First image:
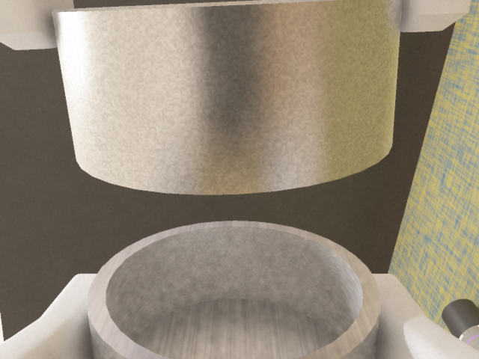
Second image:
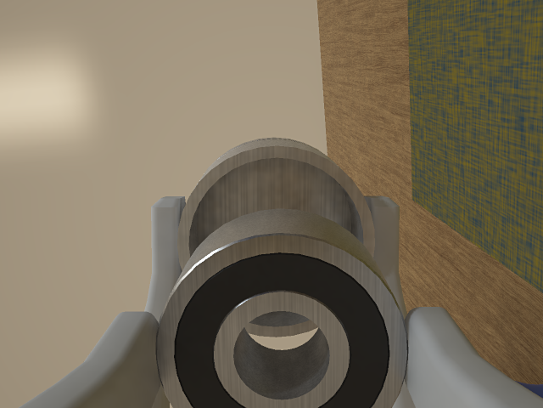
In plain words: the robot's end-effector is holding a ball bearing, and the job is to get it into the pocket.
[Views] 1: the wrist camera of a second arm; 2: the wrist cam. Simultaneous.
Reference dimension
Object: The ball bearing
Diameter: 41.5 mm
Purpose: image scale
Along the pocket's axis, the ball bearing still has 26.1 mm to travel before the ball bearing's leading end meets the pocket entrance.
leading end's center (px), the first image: (233, 137)
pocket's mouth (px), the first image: (234, 279)
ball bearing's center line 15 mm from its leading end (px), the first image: (228, 23)
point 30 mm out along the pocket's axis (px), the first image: (233, 101)
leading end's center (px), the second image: (281, 312)
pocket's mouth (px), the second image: (276, 245)
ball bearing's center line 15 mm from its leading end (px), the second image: (281, 348)
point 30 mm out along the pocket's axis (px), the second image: (282, 289)
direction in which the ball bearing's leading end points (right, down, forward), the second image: [0.02, -0.21, 0.98]
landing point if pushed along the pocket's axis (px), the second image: (276, 269)
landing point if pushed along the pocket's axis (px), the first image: (234, 300)
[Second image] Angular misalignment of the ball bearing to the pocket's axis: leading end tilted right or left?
right
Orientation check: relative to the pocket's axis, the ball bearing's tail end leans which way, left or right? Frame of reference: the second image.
left
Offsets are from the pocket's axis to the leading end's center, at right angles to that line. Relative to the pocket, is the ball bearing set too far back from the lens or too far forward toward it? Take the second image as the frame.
Too far back from the lens, 6.1 mm.
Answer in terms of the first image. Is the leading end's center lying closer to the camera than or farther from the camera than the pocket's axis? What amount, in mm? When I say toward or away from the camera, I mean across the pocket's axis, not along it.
closer, 6.2 mm
